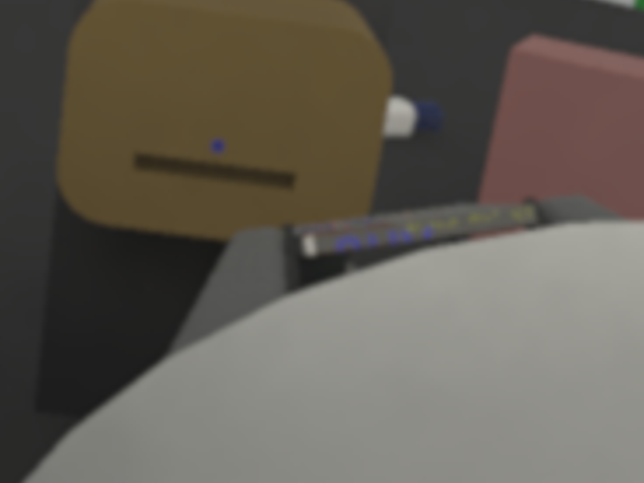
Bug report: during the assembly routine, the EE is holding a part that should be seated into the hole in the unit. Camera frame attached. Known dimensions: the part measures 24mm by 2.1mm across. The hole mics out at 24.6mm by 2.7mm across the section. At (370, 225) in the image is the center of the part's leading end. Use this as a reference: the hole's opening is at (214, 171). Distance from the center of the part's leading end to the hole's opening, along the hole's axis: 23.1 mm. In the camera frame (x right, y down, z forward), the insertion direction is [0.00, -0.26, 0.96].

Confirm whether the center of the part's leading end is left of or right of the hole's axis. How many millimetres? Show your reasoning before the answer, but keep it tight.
Leading end at (370, 225), hole at (214, 171)
Gap along the axis ≈ 23.1 mm
Pushed straight in, it lands at (350, 167)
Its miss has a component of 135.1 px right
Scale that way ≈ 6.6 px/mm
Offset = 135.1 / 6.6 = 20.5 mm
Answer: Right, 20.5 mm
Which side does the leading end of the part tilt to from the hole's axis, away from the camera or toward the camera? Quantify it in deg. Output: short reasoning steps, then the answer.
Leading end at (370, 225)
30 mm back along its center line: (417, 230)
If it were straight, that would be at (408, 335)
The difference has a component of 93.8 px toward the camera
At about 8.87 px/mm, that's 93.8 / 8.87 = 10.6 mm
Its tail end leans asin(10.6 / 30) = 21° that way, so its leading end points away from the camera
Answer: Away, 21°
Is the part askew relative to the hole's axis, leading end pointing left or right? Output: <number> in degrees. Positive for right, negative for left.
-5
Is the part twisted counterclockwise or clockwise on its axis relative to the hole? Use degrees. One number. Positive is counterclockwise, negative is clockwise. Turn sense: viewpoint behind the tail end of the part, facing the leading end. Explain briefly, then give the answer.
Across its leading end, its midline runs from (369, 217) to (371, 233)
Matched to the hole, that would run from (371, 217) to (369, 233)
So it's rolled about 15° counterclockwise
Answer: 15
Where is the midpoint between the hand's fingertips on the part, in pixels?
(408, 229)
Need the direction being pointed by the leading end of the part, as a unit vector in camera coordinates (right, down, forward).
[-0.02, 0.10, 0.99]
